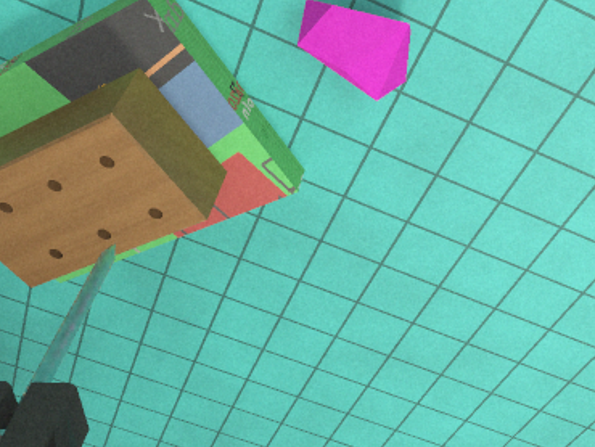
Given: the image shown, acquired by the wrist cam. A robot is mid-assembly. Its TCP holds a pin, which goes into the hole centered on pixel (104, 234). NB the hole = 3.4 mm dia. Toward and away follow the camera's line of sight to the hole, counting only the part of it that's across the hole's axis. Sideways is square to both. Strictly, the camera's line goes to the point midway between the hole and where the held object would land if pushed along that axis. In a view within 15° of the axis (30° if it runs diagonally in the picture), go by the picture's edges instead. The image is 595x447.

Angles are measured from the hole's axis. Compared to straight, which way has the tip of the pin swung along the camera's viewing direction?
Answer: Away from the camera
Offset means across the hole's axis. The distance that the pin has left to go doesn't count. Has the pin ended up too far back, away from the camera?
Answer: No
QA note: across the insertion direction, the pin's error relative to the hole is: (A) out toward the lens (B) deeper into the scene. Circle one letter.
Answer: A
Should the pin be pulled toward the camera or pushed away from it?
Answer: pushed
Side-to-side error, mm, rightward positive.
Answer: 3 mm
